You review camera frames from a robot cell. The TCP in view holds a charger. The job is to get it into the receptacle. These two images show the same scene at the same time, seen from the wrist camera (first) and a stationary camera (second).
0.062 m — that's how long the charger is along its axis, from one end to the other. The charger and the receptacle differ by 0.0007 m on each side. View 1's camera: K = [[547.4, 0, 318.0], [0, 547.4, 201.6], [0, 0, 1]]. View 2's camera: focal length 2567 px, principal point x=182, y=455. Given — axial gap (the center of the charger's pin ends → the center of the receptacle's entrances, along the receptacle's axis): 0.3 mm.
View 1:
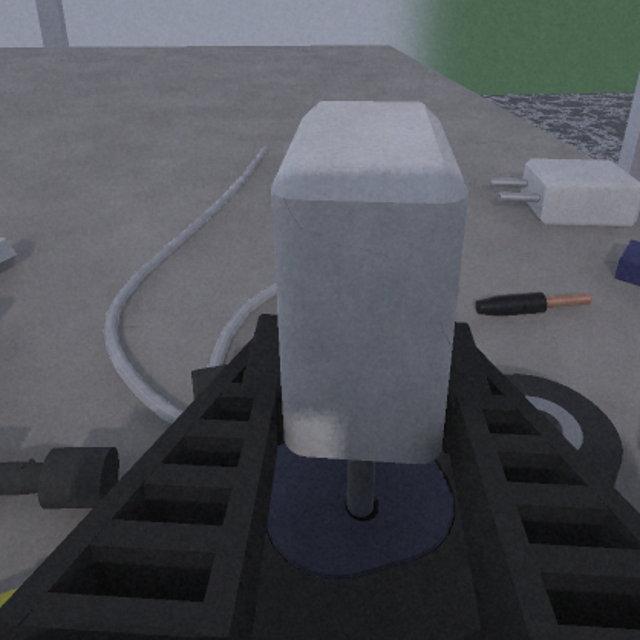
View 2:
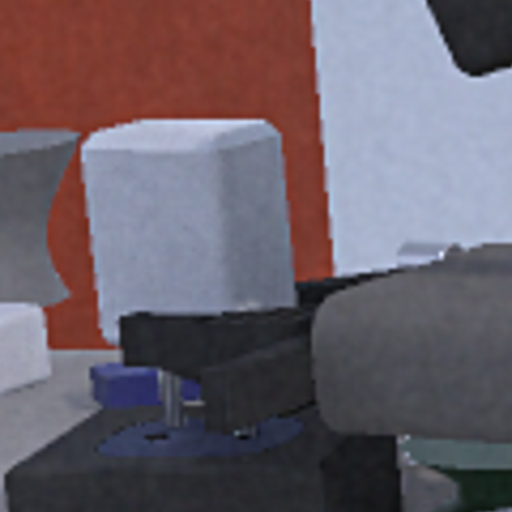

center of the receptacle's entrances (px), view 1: x=343, y=459
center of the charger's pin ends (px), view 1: x=361, y=459
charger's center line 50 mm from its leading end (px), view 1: x=367, y=207
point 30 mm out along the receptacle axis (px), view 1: x=348, y=322
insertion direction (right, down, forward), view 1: [-0.01, 0.92, 0.39]
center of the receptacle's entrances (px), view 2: x=200, y=436
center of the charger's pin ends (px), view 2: x=210, y=430
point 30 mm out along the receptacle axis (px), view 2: x=185, y=289
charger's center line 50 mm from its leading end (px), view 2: x=184, y=186
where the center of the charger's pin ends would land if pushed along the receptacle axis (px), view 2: x=210, y=432
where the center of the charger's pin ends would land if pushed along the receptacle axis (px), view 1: x=361, y=460

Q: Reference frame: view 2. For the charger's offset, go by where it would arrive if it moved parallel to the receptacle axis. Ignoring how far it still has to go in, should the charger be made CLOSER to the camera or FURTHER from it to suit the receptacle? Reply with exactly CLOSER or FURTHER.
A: CLOSER

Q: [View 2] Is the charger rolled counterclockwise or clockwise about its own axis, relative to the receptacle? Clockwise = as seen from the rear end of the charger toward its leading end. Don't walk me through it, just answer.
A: clockwise

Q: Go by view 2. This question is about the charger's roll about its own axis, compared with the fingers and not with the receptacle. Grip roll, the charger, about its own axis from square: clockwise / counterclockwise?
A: clockwise

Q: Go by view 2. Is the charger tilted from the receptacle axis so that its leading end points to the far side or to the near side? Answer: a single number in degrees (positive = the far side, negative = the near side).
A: 1.4
